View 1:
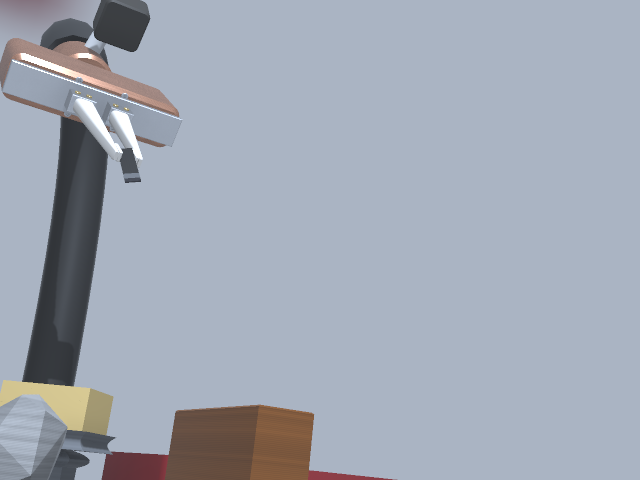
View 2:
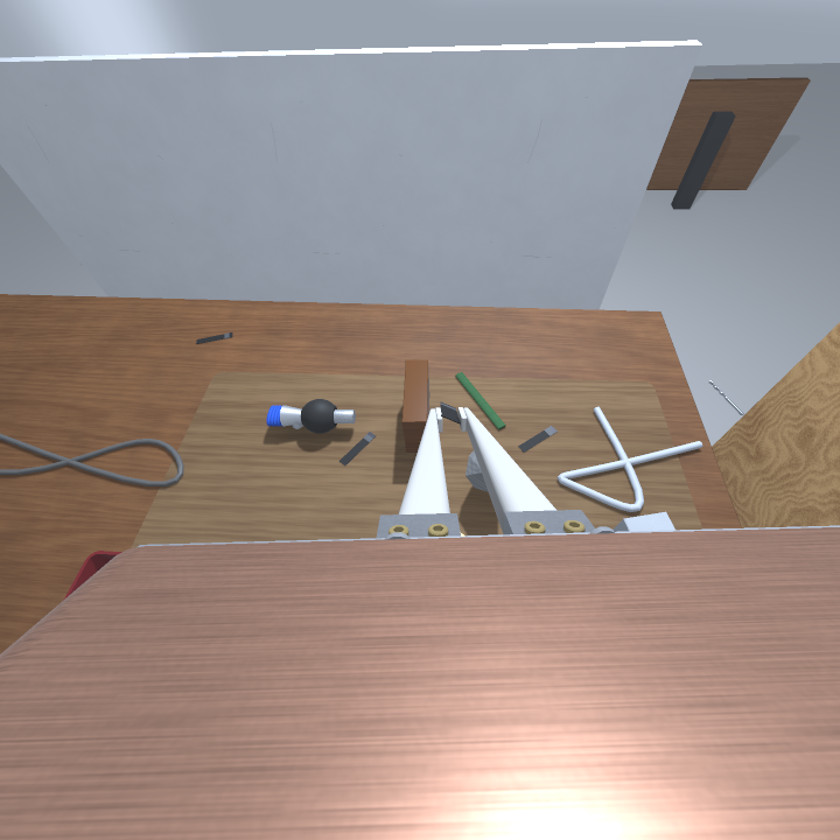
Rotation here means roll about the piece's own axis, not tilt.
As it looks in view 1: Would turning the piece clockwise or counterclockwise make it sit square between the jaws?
clockwise
